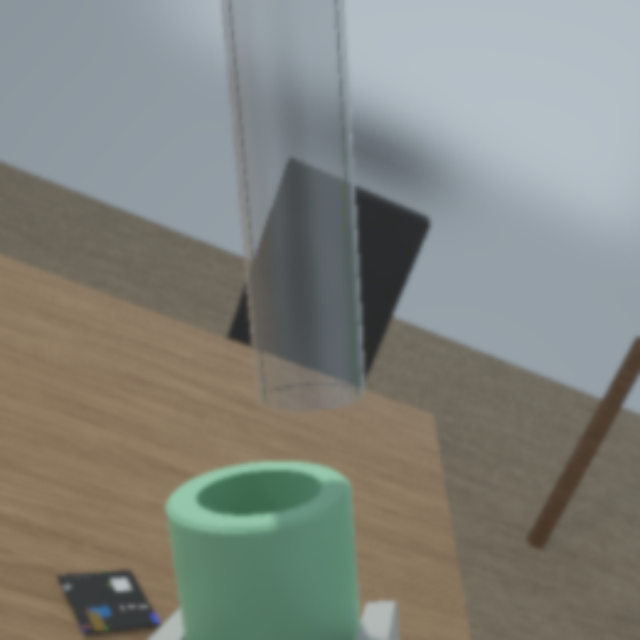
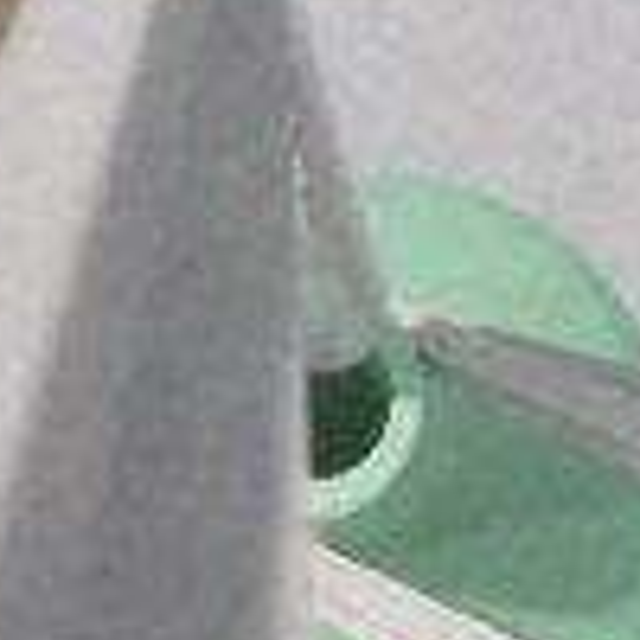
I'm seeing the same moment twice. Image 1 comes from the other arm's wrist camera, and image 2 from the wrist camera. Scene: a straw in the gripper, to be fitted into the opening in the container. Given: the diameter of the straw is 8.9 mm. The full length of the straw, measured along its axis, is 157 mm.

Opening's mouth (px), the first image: (260, 491)
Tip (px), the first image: (311, 396)
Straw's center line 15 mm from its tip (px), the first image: (298, 211)
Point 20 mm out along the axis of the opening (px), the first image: (236, 254)
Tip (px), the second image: (329, 304)
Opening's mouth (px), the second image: (321, 399)
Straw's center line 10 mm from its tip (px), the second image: (316, 272)
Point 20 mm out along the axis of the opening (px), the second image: (295, 344)
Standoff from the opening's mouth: 8.1 mm
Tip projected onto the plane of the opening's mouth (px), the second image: (338, 328)
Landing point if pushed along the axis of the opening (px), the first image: (318, 486)
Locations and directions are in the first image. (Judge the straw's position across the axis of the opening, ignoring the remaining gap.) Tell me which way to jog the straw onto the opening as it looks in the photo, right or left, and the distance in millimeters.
Left, 5.0 millimeters
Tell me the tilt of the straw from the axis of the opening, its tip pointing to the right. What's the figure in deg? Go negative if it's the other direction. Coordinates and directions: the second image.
0
